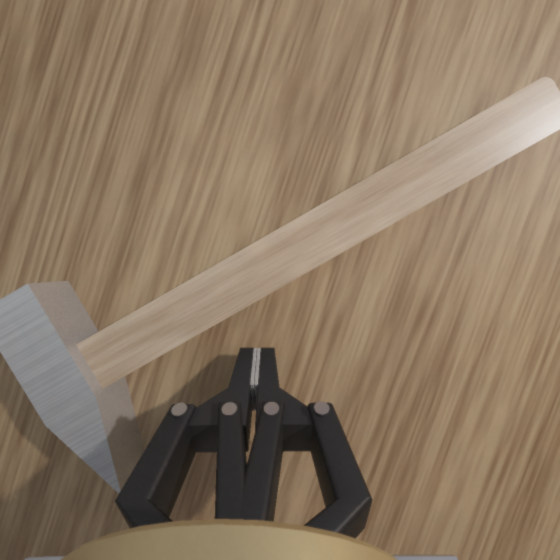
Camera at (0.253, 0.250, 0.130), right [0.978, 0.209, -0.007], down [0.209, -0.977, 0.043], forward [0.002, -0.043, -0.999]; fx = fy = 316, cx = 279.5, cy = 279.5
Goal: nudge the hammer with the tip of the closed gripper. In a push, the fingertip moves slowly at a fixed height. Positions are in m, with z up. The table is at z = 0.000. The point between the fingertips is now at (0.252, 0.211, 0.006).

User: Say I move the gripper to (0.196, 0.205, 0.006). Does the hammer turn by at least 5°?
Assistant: Yes

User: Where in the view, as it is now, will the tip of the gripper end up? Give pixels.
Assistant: (118, 346)

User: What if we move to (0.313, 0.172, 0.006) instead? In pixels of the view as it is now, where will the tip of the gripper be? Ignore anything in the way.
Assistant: (385, 486)
